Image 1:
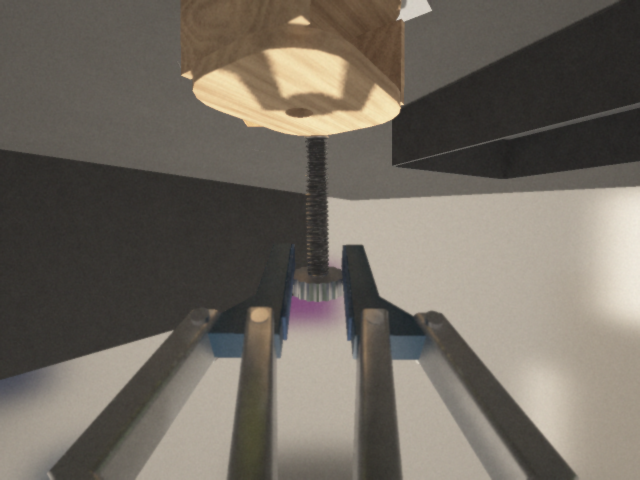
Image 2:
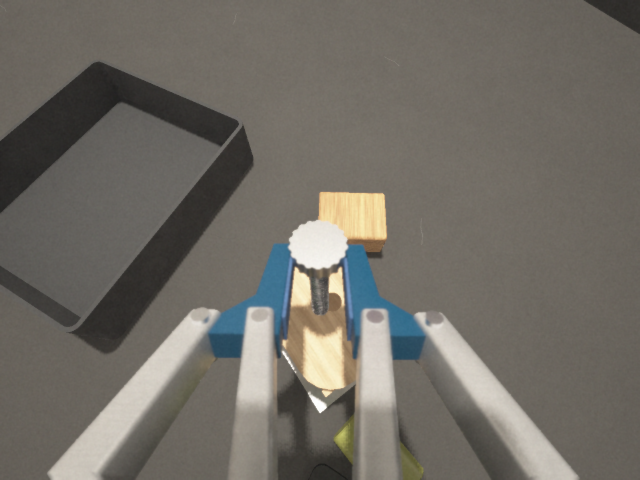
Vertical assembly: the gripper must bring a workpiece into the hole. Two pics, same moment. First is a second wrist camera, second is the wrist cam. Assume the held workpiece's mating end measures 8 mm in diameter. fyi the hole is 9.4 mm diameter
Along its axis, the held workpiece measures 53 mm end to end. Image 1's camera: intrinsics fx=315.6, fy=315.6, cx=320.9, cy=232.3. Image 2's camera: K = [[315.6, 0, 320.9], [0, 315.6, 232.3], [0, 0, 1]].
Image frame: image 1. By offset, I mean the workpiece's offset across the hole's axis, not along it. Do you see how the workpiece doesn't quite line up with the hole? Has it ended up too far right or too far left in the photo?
It's ended up too far right.

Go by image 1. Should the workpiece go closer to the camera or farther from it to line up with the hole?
Farther

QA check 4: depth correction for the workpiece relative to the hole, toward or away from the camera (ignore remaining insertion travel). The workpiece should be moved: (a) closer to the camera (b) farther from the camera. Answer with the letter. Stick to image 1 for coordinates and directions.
b

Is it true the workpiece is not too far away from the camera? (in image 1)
Yes

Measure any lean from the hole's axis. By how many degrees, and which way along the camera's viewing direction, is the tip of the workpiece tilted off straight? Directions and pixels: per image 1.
11.6° toward the camera

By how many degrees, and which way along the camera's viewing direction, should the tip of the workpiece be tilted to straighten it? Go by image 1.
11.6° away from the camera

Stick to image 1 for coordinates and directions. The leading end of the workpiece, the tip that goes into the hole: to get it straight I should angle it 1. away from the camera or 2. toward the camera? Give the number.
1
